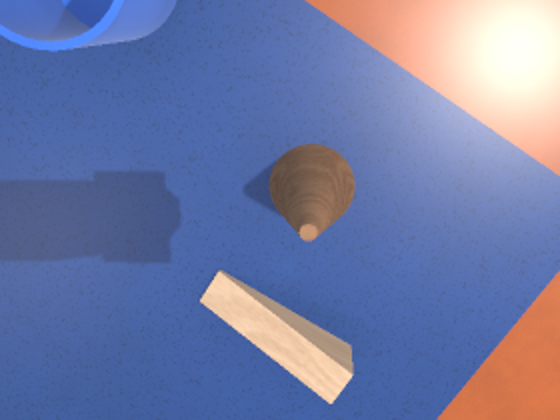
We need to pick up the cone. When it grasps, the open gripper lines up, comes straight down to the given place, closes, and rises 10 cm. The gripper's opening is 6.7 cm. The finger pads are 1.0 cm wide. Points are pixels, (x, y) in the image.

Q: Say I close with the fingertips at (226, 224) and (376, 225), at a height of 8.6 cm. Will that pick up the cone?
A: No.
